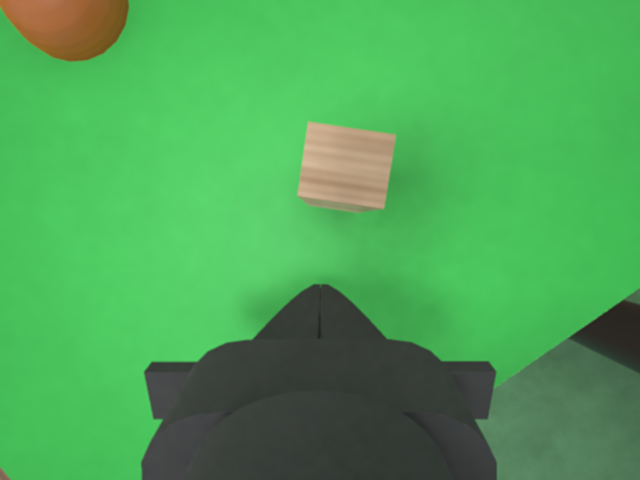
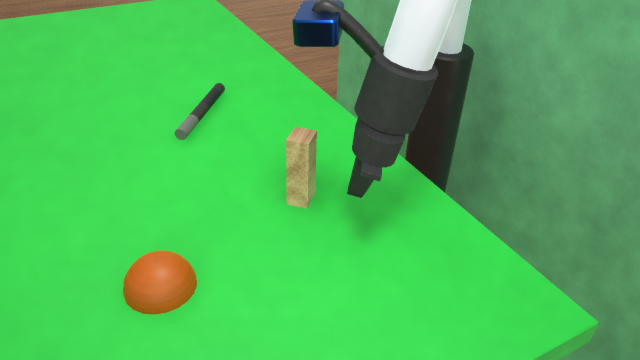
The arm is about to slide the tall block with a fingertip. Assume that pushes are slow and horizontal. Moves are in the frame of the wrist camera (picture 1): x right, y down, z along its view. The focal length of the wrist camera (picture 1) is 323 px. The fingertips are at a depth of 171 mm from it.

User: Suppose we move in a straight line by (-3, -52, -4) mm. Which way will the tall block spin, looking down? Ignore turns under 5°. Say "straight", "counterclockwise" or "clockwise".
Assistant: clockwise
